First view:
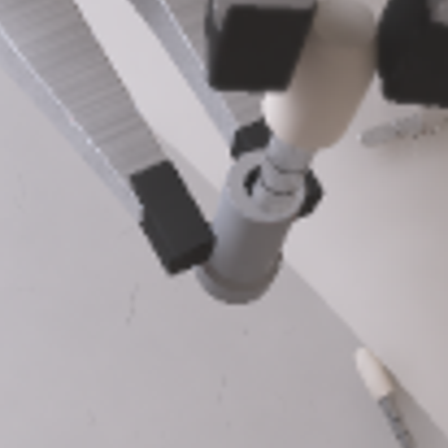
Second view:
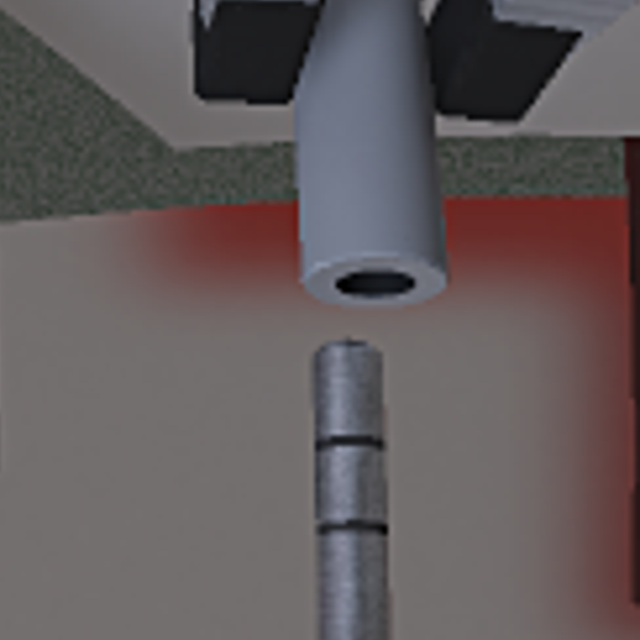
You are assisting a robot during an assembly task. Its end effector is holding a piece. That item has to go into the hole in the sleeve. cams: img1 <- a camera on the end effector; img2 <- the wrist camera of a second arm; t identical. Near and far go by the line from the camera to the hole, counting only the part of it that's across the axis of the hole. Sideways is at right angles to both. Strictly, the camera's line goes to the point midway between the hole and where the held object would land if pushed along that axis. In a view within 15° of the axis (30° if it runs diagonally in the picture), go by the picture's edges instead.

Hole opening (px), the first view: (266, 185)
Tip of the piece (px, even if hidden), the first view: (271, 198)
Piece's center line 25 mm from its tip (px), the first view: (300, 128)
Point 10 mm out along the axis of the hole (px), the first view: (276, 159)
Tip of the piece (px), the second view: (346, 347)
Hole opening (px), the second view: (376, 283)
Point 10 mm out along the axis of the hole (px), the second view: (381, 391)
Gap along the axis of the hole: 5 mm
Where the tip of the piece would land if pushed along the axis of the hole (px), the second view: (344, 297)
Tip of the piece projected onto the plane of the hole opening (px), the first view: (266, 210)
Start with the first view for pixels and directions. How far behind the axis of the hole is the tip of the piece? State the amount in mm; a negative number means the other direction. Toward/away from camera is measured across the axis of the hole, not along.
-4
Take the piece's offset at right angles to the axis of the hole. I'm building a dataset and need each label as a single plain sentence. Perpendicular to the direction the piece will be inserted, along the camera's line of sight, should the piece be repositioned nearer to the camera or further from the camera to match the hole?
It should be repositioned further from the camera.
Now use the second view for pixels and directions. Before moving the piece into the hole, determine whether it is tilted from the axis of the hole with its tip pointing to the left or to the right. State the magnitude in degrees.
0°
